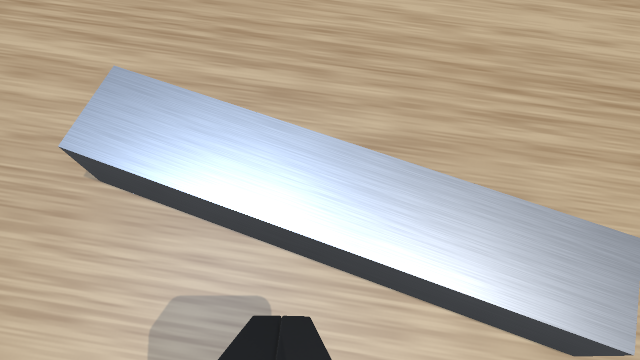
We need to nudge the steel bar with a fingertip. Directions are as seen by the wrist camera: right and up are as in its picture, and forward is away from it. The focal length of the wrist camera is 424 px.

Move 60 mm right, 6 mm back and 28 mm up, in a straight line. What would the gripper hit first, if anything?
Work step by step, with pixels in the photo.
Path of the gripper's tip: (281, 324) to (497, 231)
Height above the table: 15 mm to 32 mm
After 31 mm, a finger hits the steel bar at (410, 274).
Answer: The steel bar
